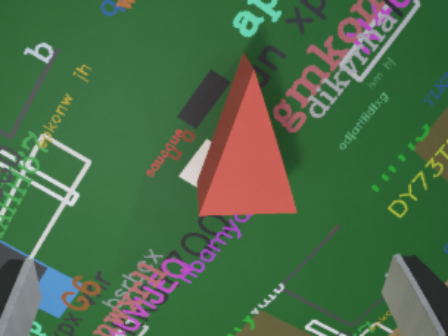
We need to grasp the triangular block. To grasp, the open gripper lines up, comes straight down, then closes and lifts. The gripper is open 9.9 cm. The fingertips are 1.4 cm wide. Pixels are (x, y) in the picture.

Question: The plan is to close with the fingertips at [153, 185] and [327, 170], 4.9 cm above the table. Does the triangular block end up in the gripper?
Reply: No
